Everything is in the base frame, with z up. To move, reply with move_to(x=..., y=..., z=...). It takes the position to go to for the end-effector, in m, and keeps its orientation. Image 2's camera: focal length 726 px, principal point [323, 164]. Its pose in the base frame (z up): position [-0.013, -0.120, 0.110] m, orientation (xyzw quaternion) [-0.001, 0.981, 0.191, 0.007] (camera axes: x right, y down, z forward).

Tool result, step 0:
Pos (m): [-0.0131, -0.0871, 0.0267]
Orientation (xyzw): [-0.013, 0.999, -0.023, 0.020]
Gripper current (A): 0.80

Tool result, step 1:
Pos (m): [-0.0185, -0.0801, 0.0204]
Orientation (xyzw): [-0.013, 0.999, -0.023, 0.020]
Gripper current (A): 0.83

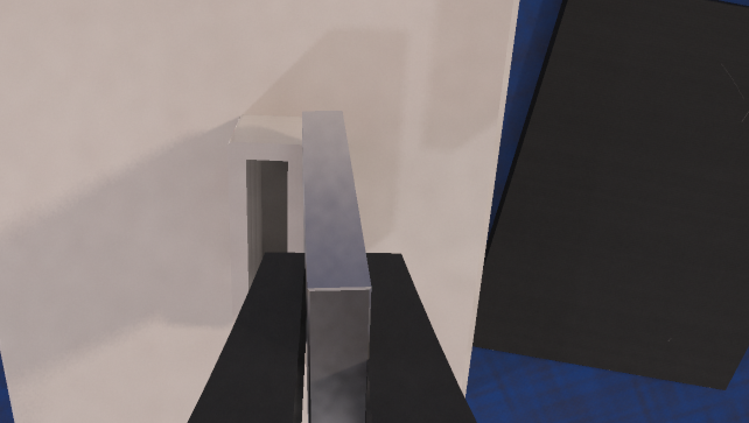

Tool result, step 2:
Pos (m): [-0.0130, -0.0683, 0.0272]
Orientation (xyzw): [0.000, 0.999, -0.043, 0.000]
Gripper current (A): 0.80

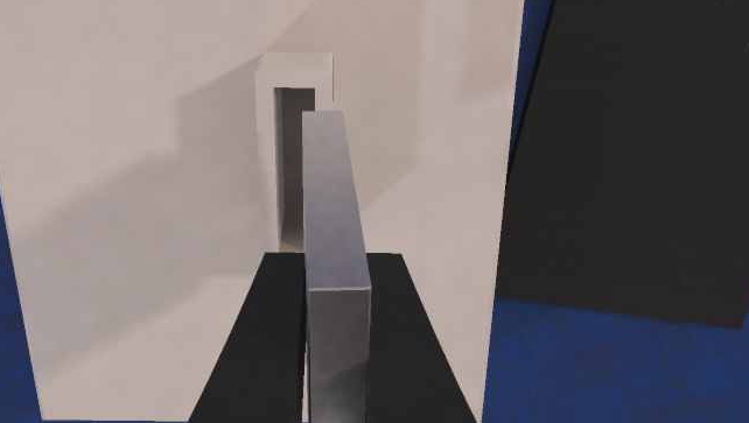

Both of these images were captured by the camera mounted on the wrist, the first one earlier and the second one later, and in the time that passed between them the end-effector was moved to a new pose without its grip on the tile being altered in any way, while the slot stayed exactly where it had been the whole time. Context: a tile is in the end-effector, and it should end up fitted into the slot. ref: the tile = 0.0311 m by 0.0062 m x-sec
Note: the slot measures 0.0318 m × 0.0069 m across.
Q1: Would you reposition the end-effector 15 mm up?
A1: move_to(x=-0.0130, y=-0.0683, z=0.0422)
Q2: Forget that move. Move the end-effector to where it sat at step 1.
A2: move_to(x=-0.0185, y=-0.0801, z=0.0204)
